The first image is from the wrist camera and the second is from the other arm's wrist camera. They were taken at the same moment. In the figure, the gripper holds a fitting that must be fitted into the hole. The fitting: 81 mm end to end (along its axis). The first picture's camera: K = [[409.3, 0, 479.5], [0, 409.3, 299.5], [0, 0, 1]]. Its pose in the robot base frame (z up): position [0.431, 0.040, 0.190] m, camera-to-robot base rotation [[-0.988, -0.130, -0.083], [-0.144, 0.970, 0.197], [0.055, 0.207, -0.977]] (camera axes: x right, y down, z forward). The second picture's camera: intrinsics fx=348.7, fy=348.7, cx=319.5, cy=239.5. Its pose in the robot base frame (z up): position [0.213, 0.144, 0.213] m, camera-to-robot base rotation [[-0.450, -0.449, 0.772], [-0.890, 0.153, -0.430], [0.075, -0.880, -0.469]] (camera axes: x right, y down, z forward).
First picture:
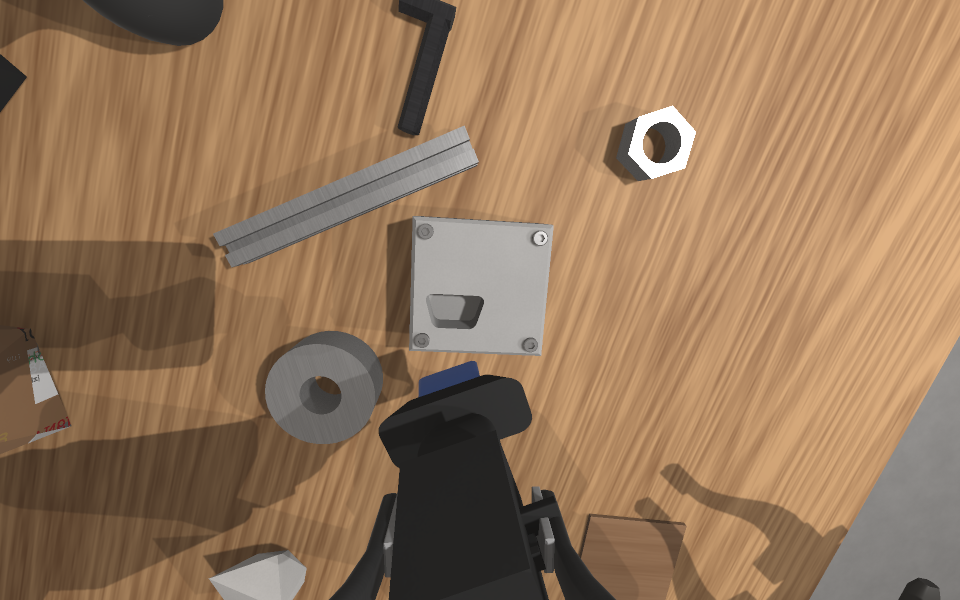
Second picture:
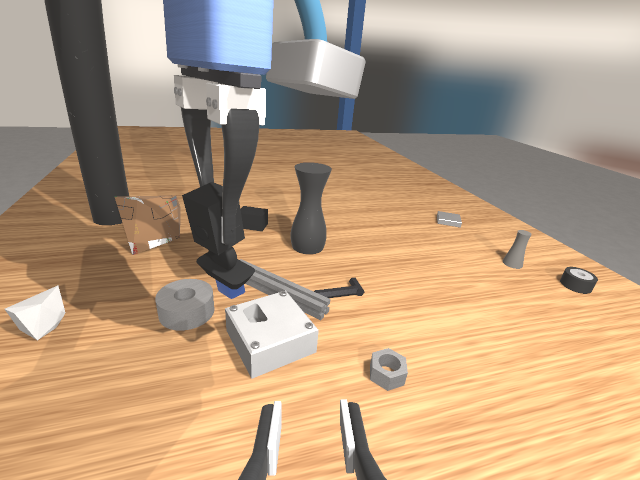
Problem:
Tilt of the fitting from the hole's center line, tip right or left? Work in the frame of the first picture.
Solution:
left
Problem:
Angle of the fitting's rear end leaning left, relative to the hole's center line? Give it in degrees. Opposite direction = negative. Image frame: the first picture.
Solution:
-4
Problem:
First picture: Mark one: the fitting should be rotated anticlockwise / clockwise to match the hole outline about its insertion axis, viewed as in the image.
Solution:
clockwise
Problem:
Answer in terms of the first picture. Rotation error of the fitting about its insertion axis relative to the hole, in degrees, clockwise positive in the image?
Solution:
-22
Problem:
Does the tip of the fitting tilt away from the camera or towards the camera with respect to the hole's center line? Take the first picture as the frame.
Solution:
towards
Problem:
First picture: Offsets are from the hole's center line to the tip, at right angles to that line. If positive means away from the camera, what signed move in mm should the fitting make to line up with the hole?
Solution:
-18 mm
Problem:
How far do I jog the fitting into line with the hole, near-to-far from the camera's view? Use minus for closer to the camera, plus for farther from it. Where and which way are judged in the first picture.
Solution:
-18 mm
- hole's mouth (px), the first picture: (454, 311)
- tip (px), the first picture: (452, 382)
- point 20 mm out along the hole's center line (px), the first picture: (454, 324)
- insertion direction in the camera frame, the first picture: [-0.06, -0.21, 0.98]
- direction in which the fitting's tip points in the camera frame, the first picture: [-0.12, -0.34, 0.93]
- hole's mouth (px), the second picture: (254, 313)
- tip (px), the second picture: (230, 290)
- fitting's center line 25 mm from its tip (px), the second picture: (224, 264)
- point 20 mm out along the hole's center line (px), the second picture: (254, 293)
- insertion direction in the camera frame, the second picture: [-0.08, 0.88, 0.47]
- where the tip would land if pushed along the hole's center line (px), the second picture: (232, 320)
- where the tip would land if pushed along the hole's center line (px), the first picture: (452, 354)
